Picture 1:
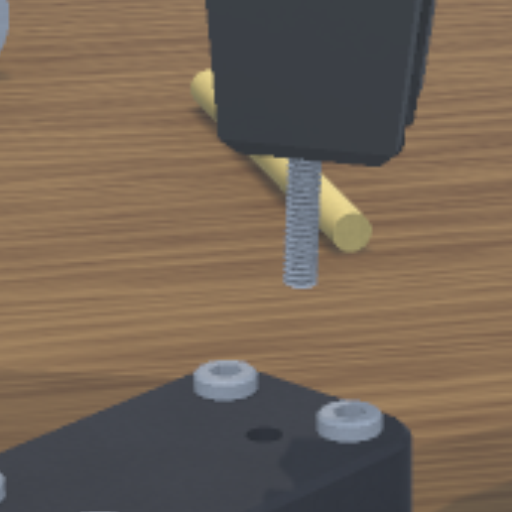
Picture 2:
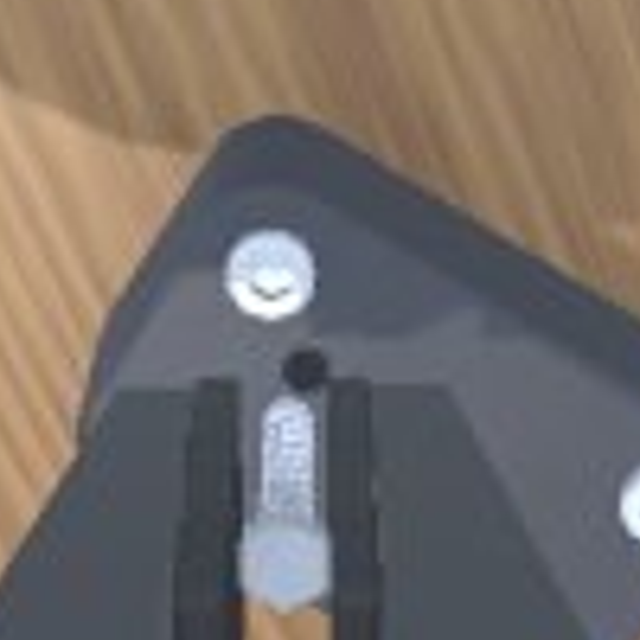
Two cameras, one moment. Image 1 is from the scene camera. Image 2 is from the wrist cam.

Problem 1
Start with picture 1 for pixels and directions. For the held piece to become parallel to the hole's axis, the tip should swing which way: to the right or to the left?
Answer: Right
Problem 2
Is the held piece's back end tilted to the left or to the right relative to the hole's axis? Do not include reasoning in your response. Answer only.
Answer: Right
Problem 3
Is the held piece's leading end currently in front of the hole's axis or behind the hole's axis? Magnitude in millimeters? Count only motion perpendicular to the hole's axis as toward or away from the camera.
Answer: 0.0 mm
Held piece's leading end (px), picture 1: (300, 282)
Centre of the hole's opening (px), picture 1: (264, 434)
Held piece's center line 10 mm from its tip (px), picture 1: (304, 174)
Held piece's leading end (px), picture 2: (287, 421)
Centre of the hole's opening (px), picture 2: (306, 371)
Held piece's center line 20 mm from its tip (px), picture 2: (284, 568)
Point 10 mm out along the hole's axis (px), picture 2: (301, 438)
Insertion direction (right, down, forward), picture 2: [0.03, -0.47, 0.88]
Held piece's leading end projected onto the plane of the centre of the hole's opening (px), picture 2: (296, 325)
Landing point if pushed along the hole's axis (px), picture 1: (302, 433)
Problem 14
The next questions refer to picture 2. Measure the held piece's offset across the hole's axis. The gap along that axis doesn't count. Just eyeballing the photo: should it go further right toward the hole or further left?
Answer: It should go further right.
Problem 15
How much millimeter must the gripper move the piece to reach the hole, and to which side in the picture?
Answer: 0.9 mm to the right
